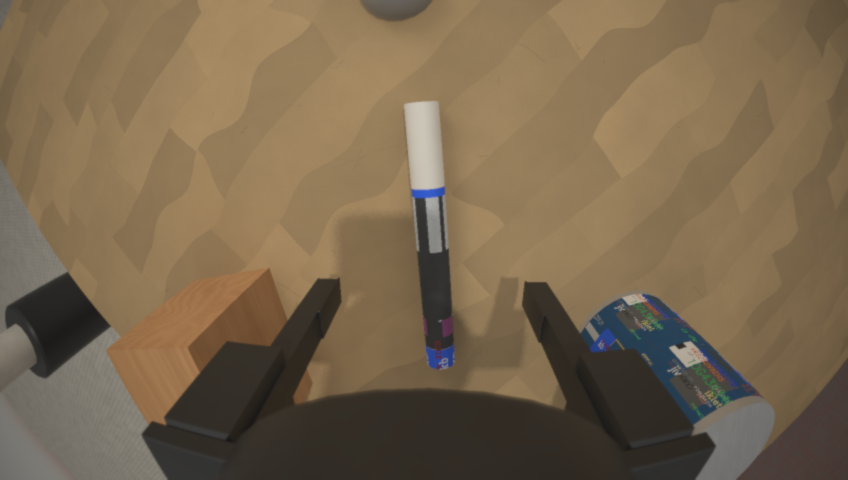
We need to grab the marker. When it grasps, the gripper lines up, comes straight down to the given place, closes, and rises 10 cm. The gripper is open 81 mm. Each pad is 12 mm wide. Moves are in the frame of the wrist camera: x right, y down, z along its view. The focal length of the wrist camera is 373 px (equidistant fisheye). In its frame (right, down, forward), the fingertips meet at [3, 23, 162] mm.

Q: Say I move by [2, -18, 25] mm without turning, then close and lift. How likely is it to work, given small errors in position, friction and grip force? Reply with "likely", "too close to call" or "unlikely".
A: too close to call

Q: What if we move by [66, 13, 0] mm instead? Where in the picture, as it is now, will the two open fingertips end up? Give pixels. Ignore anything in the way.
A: [489, 319] and [645, 314]
